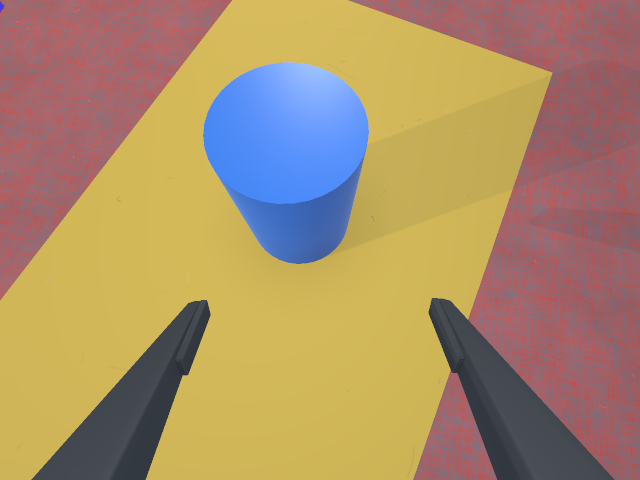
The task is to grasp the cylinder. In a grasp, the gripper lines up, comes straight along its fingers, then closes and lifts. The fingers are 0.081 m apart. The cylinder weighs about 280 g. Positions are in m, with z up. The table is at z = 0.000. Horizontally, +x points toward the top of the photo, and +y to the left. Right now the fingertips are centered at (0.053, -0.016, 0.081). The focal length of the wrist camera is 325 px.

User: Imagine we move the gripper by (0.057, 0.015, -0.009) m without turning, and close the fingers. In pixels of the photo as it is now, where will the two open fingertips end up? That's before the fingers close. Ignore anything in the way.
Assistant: (196, 178) and (377, 177)

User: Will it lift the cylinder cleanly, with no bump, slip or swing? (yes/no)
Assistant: yes

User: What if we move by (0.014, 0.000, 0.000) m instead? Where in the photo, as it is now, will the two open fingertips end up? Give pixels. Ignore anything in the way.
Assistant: (213, 270) and (426, 268)

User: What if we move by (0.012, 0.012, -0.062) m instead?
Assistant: (226, 297) and (371, 295)

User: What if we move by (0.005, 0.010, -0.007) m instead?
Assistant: (191, 295) and (397, 293)

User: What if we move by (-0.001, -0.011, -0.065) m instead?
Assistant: (266, 320) and (411, 319)
